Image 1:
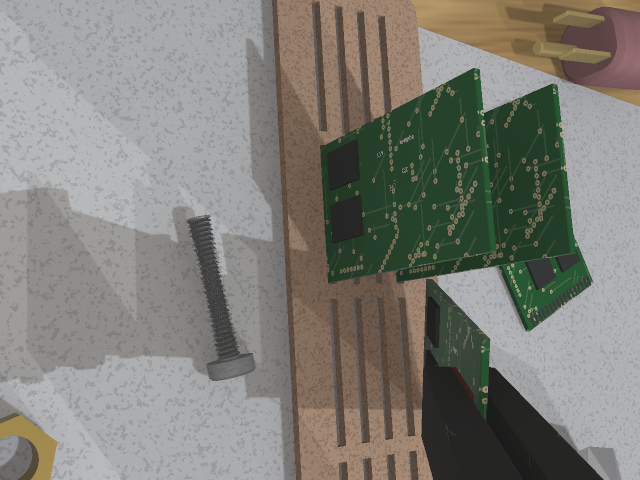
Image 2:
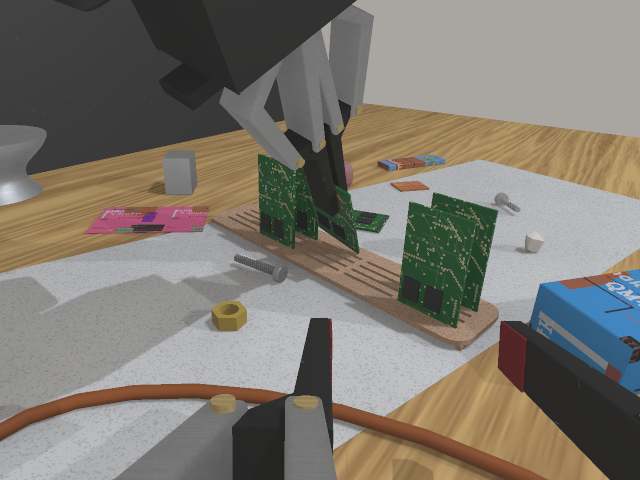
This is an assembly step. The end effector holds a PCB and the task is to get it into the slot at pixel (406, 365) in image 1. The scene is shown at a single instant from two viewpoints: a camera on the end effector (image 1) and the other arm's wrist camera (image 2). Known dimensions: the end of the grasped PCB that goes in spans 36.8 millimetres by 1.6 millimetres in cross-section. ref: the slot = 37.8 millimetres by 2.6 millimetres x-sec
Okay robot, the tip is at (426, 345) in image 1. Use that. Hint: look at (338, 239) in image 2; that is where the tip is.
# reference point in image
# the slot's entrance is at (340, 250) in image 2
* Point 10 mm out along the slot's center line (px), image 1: (429, 366)
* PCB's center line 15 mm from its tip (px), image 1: (435, 360)
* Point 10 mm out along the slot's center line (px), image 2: (341, 237)
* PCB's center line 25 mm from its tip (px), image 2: (334, 219)
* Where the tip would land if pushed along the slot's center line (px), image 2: (338, 246)
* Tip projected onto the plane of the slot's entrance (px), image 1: (415, 345)

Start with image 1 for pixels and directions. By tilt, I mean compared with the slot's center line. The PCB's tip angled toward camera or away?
away

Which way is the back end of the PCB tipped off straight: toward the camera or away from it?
The back end is tipped toward the camera.

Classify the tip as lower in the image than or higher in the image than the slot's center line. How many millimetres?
Higher, 6 mm

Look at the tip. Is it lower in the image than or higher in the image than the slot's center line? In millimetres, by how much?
Higher, 6 mm

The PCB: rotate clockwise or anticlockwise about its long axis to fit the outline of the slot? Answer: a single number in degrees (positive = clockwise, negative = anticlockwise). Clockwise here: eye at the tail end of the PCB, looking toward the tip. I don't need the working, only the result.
0

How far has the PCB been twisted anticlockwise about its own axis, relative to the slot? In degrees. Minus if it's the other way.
0

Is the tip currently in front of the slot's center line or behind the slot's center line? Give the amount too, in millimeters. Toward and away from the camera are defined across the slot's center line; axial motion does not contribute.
Behind, 3 mm

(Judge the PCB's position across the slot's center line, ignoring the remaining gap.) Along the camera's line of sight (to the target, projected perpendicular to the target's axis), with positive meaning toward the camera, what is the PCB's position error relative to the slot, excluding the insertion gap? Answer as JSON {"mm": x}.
{"mm": -3}

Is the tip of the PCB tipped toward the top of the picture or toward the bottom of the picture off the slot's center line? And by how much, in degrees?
Up, 16°
